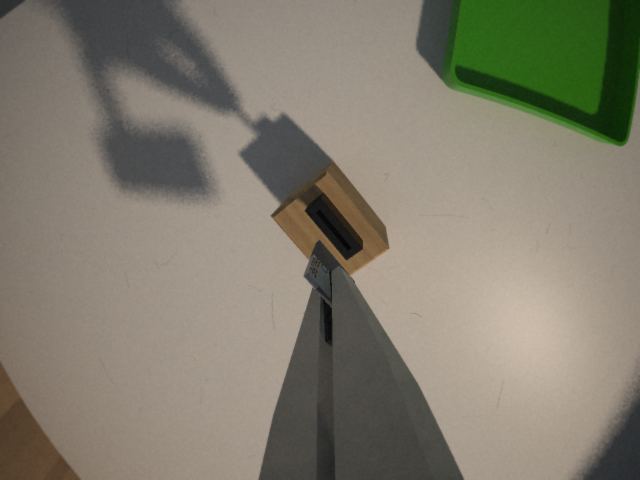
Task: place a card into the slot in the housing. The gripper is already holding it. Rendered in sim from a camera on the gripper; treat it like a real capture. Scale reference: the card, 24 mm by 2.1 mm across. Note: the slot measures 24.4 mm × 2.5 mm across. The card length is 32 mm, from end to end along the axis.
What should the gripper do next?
Shift the card 4.0 mm left and 6.1 mm towards the camera. Then slide it straight in.

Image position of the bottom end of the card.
(335,262)

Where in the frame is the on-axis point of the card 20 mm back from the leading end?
(331,284)

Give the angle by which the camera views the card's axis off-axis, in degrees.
24

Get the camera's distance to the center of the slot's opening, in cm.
16.5 cm

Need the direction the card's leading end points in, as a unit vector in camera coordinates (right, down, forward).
[0.12, -0.35, 0.93]

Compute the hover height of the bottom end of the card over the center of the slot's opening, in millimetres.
21.7

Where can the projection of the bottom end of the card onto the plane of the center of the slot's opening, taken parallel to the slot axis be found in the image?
(339,243)
